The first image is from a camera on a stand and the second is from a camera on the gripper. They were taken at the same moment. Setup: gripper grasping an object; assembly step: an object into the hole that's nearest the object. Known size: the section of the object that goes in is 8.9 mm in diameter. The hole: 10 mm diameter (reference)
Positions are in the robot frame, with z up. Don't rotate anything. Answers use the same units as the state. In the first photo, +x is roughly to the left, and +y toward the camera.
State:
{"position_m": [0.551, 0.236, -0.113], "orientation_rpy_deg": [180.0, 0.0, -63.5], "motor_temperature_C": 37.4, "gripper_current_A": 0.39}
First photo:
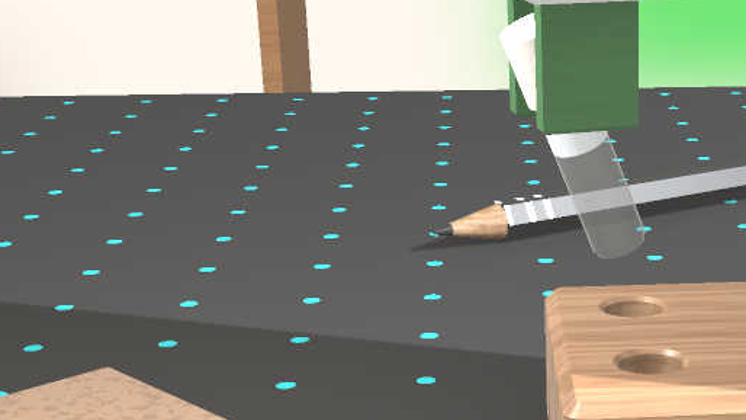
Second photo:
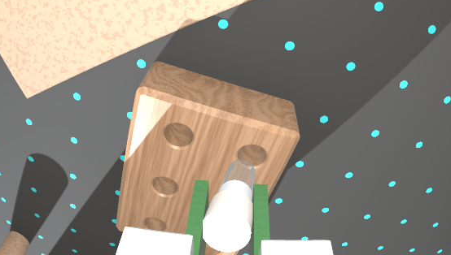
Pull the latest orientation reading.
[180.0, 0.0, -63.5]
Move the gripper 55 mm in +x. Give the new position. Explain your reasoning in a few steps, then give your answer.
Now at [0.551, 0.236, -0.113]
Move by [0.055, 0.000, 0.000]
x: 0.551 + 0.055 = 0.606
y: 0.236 + 0.000 = 0.236
z: -0.113 + 0.000 = -0.113
Final answer: [0.606, 0.236, -0.113]
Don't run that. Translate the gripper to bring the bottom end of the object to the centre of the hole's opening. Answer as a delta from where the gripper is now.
[-0.002, -0.005, -0.012]
